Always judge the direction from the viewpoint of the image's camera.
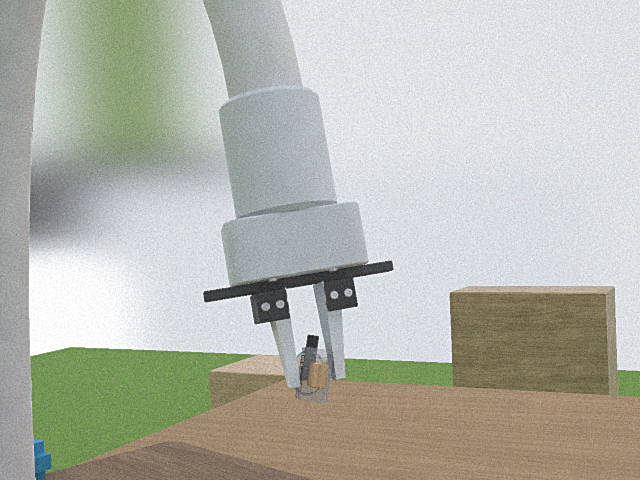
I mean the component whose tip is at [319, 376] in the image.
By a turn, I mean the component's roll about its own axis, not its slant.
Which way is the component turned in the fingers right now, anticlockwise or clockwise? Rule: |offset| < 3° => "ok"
Clockwise
